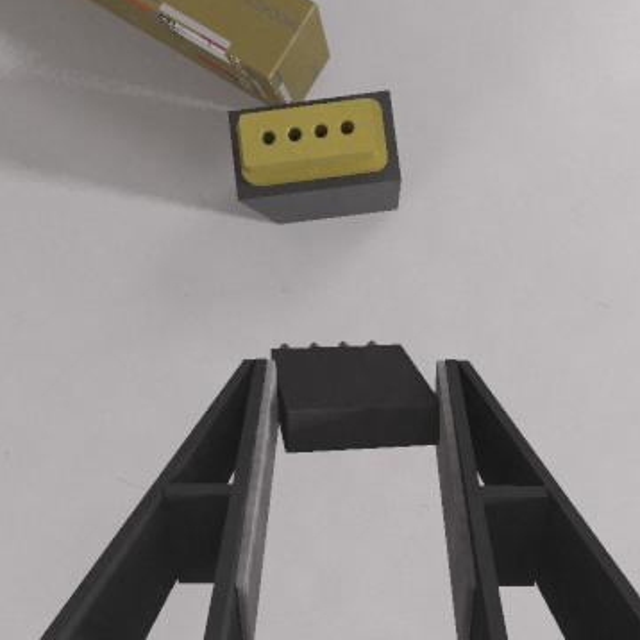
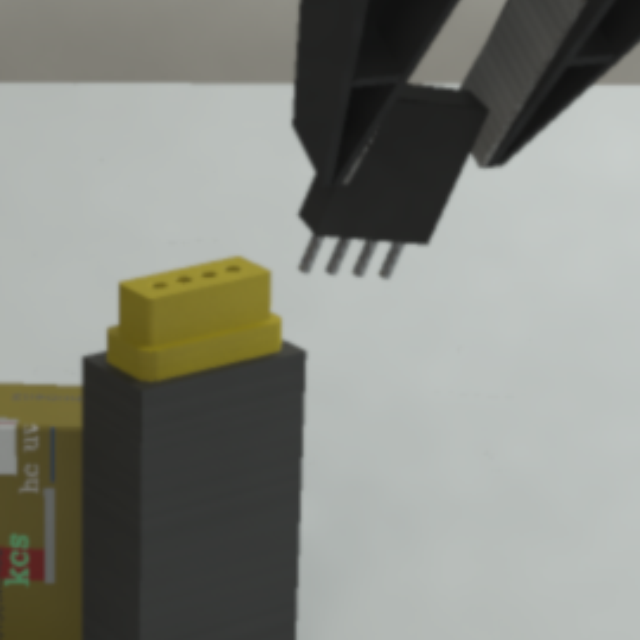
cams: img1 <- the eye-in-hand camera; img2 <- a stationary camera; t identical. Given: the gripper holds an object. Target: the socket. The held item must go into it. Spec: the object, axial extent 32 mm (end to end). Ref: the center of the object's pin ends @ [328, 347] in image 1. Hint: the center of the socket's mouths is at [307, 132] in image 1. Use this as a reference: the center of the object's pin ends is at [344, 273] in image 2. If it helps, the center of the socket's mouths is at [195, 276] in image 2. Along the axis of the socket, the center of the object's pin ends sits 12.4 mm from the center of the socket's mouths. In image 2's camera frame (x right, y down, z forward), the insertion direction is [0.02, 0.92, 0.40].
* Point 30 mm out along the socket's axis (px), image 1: [288, 96]
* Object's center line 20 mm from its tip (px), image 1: [349, 393]
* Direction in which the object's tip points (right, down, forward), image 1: [-0.17, -0.18, 0.97]
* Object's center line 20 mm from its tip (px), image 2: [392, 163]
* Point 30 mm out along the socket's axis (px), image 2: [198, 106]
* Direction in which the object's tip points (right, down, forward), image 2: [-0.29, 0.80, 0.53]
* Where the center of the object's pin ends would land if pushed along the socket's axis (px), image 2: [341, 346]
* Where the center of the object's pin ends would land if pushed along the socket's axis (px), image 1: [333, 343]
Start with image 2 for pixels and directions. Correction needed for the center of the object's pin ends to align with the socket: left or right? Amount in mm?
24.2 mm left
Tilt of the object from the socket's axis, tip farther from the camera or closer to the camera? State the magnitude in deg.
8 deg farther
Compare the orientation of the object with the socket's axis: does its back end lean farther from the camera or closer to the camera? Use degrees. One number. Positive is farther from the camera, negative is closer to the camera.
-8
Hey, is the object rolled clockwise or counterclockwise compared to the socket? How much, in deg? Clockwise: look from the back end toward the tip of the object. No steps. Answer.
7 deg clockwise
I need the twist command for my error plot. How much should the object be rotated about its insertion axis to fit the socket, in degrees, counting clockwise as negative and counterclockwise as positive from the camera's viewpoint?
7°
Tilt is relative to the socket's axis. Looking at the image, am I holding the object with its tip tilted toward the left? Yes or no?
Yes
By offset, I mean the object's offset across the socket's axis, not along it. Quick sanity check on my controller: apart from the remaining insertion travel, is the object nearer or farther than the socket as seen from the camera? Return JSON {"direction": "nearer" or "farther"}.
{"direction": "nearer"}
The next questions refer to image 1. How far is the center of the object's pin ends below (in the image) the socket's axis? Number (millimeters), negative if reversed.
39.9
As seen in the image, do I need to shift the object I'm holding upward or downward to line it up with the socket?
upward
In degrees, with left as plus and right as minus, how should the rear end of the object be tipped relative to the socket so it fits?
+13°
